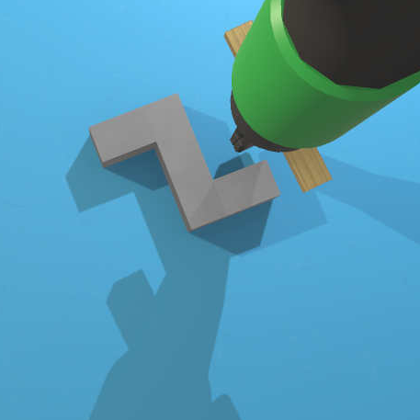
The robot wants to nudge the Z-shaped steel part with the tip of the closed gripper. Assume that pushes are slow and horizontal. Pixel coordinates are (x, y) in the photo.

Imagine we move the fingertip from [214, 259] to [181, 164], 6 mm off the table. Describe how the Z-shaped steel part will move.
It slides along with almost no turn.
